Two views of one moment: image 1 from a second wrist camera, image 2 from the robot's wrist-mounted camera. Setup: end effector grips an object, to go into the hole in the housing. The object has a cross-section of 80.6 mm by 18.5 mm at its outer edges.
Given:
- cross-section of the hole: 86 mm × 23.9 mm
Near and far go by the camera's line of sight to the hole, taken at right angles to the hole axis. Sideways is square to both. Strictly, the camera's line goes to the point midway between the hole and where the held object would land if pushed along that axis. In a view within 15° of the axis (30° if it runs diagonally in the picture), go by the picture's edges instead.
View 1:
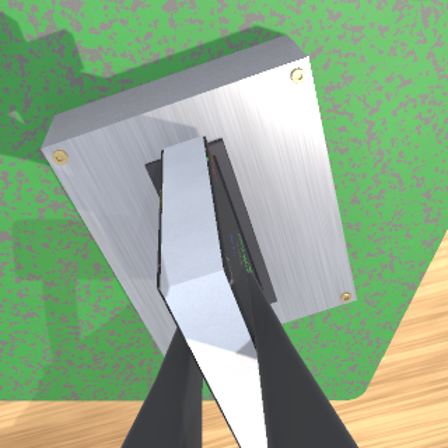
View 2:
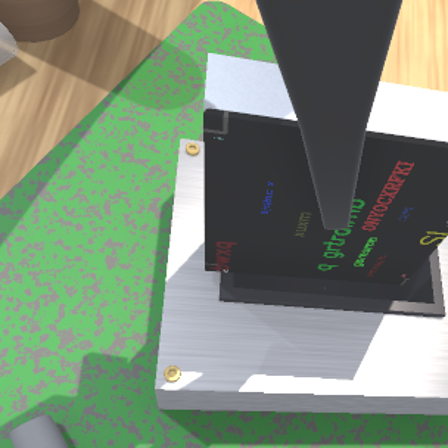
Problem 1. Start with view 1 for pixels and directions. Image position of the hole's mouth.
[219, 242]

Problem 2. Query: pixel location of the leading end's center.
[214, 223]

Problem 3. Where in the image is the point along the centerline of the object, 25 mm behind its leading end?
[219, 256]

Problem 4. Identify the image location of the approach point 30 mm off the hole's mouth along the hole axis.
[227, 284]

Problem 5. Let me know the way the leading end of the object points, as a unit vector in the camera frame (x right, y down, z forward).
[-0.12, -0.55, 0.83]

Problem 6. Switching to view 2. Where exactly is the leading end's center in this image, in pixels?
[308, 258]

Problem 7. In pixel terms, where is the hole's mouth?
[338, 270]

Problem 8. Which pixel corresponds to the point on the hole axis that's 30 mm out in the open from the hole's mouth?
[360, 234]

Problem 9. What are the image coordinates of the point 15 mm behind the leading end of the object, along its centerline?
[315, 241]

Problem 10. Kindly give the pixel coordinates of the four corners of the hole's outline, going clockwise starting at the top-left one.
[235, 234], [429, 255], [434, 303], [233, 287]

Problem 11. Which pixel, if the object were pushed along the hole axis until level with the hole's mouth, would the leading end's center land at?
[305, 263]

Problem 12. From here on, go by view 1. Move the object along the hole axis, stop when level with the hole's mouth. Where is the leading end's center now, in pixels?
[213, 218]

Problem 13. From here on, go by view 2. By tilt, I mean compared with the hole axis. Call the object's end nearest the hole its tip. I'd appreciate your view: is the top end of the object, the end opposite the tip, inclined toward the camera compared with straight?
Yes

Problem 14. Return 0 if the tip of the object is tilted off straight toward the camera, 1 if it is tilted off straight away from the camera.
1

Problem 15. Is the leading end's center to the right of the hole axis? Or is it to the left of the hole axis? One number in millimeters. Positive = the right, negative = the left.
-13

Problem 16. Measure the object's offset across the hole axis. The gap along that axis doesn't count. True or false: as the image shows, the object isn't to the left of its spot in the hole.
False

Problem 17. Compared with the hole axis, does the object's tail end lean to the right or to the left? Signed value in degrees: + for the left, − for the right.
1

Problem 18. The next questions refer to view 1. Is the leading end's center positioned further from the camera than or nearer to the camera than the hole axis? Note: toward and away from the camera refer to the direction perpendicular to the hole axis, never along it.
Nearer

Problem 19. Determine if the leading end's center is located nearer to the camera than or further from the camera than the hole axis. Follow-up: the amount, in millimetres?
14 mm nearer
